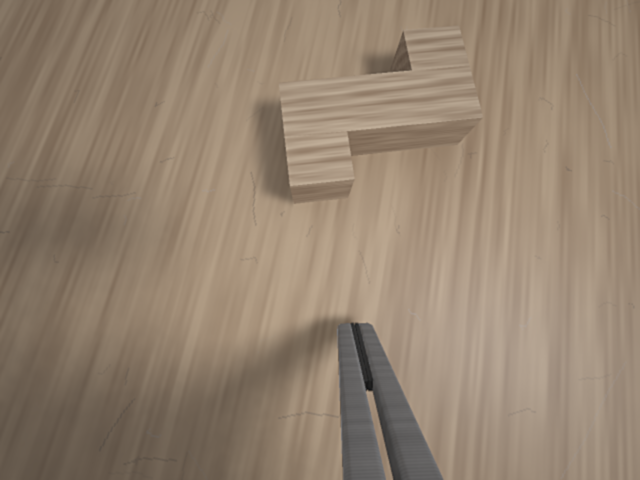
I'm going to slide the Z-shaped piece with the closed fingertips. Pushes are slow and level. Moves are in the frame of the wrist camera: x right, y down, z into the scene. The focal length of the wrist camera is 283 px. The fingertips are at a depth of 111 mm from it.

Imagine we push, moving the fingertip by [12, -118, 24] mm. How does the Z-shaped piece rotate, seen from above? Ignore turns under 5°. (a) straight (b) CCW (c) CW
c
